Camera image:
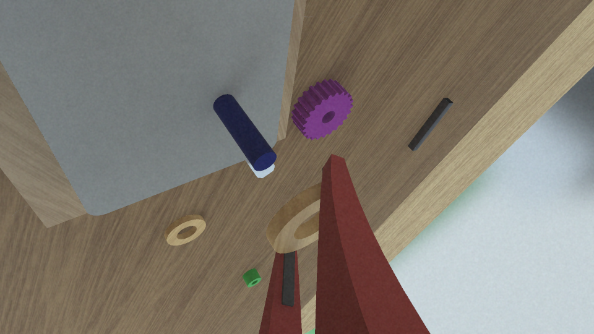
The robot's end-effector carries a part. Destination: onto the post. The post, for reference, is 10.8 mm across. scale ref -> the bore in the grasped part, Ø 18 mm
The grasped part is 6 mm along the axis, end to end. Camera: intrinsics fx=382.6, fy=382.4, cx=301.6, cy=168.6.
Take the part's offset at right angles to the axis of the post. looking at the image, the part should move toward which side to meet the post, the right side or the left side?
the left side
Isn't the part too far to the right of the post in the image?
Yes
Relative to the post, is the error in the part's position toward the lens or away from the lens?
Away from the lens
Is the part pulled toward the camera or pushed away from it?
pushed
